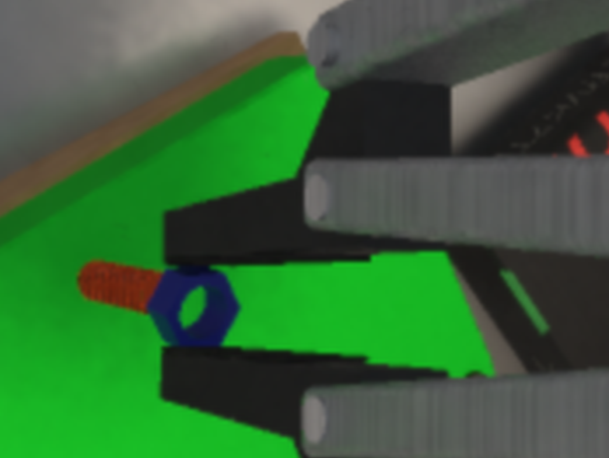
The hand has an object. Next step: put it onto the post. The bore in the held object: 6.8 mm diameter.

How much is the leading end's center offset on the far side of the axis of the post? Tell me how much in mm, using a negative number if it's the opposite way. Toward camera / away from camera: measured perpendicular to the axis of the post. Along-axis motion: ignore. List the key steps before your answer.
Leading end at x=182, y=302, post at x=161, y=294
Gap along the axis ≈ 5.9 mm
Pushed straight on, it lands at x=161, y=297
Its miss has a component of 0.8 px away from the camera
Scale that way ≈ 6.85 px/mm
Offset = 0.8 / 6.85 = 0.1 mm
So: 0.1
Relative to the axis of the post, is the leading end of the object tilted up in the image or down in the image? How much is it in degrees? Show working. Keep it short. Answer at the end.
Leading end at x=182, y=302
10 mm back along its center line: x=225, y=322
If it were straight, that would be at x=220, y=310
The difference has a component of 10.9 px down in the image
At about 8.28 px/mm, that's 10.9 / 8.28 = 1.3 mm
Its rear end leans asin(1.3 / 10) = 7° that way, so its leading end points up in the image
So: Up, 7 degrees
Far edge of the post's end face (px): x=180, y=298
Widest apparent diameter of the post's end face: 44 px
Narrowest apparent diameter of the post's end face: 39 px
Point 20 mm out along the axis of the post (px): x=237, y=311
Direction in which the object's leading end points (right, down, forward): [-0.49, -0.20, 0.85]
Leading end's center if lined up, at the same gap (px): x=182, y=299
